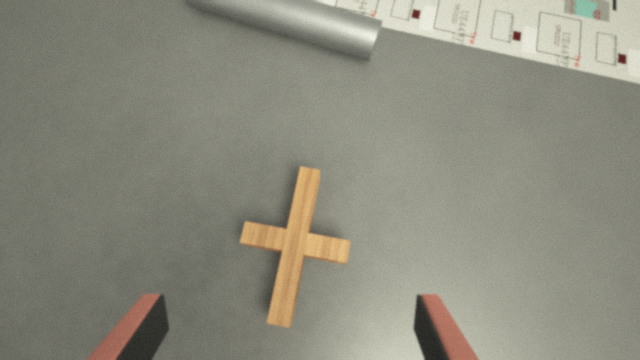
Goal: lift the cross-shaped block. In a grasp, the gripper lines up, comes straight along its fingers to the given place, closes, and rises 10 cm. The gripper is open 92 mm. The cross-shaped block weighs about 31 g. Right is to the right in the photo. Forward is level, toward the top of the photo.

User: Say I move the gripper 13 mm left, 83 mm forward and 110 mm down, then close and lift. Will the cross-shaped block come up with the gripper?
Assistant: Yes.

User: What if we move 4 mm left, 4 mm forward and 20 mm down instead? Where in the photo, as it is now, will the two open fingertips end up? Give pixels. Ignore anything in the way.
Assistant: [178, 298] and [392, 298]

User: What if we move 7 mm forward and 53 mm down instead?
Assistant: [211, 290] and [386, 290]

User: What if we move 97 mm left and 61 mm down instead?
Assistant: [31, 304] and [203, 304]

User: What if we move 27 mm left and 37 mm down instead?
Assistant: [141, 306] and [336, 306]

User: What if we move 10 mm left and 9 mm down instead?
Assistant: [152, 310] and [384, 310]

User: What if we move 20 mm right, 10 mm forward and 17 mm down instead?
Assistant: [232, 283] and [448, 283]
